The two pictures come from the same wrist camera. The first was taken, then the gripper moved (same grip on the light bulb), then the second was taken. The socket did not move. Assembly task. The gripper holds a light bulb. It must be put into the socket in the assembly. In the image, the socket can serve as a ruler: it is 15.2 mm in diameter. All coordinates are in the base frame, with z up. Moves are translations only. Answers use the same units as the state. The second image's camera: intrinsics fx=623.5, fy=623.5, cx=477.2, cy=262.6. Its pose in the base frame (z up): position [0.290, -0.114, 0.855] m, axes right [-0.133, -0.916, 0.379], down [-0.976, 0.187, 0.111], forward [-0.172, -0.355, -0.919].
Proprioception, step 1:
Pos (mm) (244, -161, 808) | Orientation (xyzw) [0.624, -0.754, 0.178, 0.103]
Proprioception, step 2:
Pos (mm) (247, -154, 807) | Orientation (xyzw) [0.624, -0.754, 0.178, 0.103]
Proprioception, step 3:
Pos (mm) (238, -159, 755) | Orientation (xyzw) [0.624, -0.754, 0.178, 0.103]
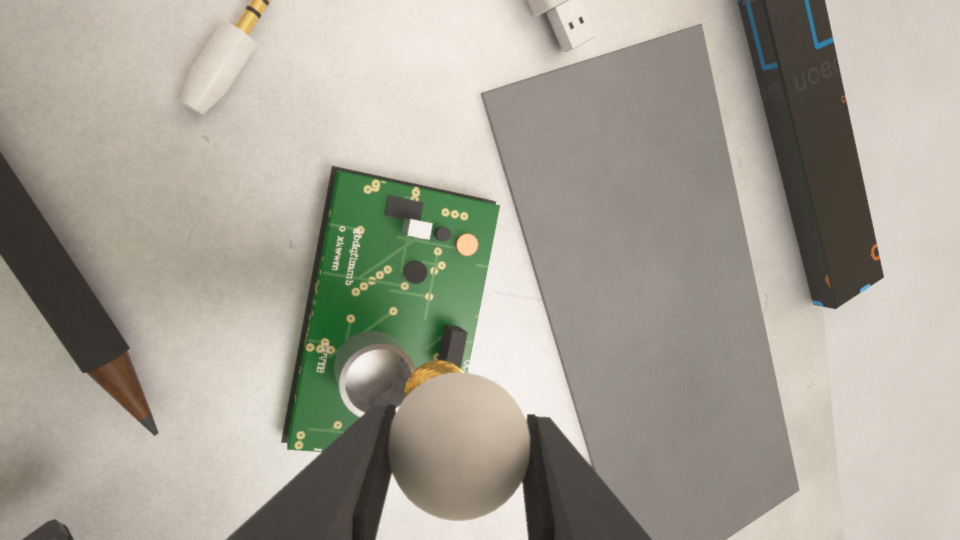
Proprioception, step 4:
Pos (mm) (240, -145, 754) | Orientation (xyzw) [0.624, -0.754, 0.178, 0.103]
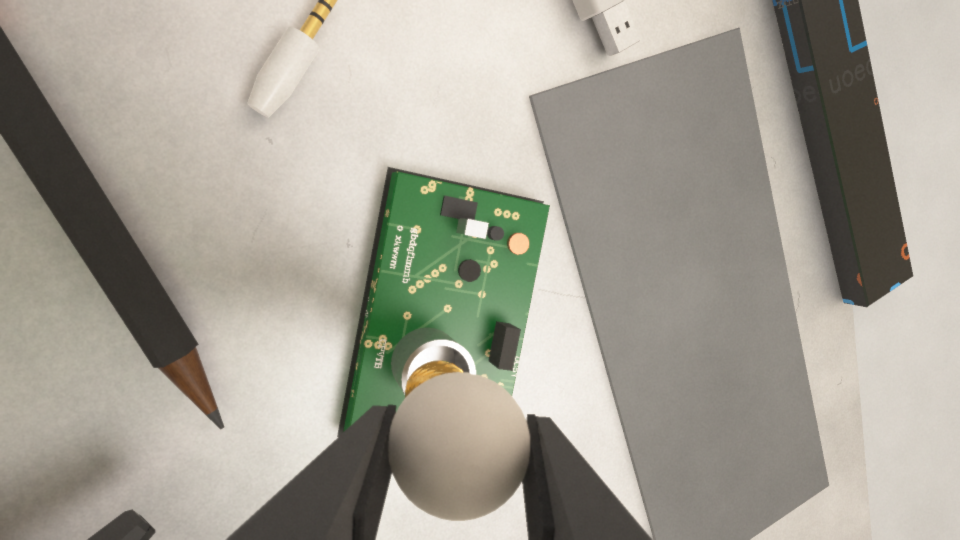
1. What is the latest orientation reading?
[0.624, -0.754, 0.178, 0.103]
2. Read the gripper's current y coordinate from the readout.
-145
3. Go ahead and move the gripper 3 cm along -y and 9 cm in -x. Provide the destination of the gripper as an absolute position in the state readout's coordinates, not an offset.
(150, -175, 754)
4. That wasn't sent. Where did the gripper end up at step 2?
(247, -154, 807)
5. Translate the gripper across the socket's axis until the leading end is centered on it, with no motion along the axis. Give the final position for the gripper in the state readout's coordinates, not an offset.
(239, -149, 754)
